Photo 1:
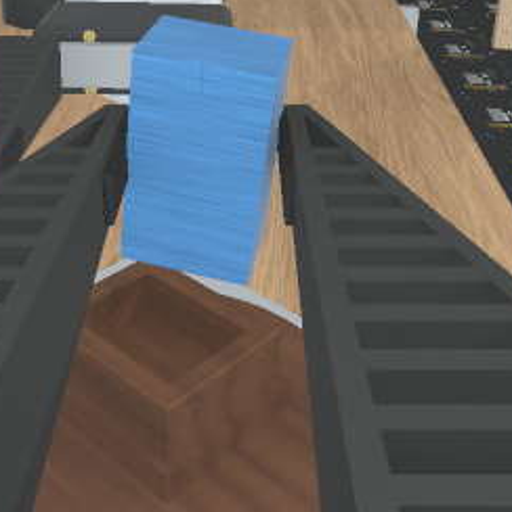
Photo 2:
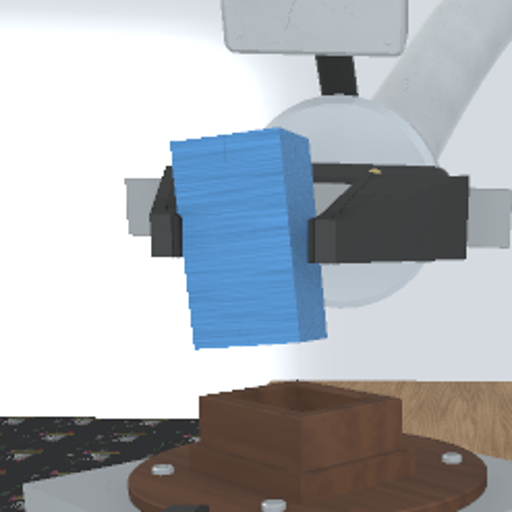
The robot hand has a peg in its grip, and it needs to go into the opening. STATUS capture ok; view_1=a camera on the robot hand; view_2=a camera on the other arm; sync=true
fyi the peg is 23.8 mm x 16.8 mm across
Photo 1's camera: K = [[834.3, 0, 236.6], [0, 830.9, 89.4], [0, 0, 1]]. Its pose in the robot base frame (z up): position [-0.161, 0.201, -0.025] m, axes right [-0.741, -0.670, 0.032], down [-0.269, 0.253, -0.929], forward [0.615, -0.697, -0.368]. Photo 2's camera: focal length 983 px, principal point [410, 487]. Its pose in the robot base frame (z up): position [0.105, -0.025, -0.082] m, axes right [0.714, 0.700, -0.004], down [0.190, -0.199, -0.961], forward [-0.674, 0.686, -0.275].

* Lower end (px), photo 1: [194, 244]
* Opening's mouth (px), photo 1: [157, 320]
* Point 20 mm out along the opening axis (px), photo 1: [157, 228]
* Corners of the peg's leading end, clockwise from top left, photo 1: [148, 207], [264, 232], [246, 286], [120, 257]
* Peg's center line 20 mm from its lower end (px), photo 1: [204, 155]
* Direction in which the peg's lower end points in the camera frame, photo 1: [-0.11, 0.89, 0.45]
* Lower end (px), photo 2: [262, 344]
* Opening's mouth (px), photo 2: [298, 396]
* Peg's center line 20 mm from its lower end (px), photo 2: [252, 248]
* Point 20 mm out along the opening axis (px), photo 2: [295, 306]
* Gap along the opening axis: 12.7 mm
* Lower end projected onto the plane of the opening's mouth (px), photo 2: [264, 402]
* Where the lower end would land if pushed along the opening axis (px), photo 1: [193, 300]
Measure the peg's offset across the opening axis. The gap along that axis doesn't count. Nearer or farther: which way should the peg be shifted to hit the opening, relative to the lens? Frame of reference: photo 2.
Farther
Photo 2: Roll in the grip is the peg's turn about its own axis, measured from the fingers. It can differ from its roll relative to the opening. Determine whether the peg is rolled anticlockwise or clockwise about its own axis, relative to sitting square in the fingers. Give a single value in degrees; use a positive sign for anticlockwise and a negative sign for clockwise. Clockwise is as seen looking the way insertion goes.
-12
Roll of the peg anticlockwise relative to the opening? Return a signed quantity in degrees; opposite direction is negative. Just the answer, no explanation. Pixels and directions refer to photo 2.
30
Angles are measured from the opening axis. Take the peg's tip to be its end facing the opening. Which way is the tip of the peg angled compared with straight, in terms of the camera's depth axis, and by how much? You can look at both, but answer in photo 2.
Toward the camera, 6°
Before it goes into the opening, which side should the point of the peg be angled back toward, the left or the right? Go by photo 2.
It should be angled back toward the left.
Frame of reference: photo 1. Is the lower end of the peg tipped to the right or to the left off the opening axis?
Left
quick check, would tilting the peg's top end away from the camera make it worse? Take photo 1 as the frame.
no
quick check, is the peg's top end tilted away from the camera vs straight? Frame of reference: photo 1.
no
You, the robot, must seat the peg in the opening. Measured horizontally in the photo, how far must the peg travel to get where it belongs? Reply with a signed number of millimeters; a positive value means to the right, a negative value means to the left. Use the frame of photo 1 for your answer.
-6.8 mm
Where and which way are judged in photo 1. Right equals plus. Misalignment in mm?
6.8 mm
